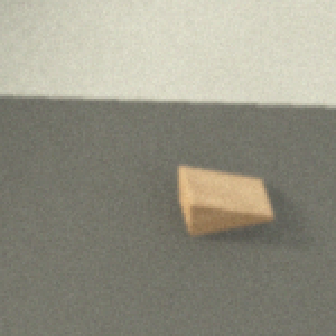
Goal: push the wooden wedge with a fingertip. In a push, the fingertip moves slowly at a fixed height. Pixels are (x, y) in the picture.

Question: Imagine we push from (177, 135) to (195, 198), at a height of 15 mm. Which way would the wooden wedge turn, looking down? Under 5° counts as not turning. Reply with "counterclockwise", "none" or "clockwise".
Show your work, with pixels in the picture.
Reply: In the picture, it goes mostly down.
The center of mass is at (215, 200). Projected to the push's height, it's at (215, 193).
The push's line passes left of the center of mass.
Pushing down, left of the center of mass, turns it counterclockwise.
Answer: counterclockwise
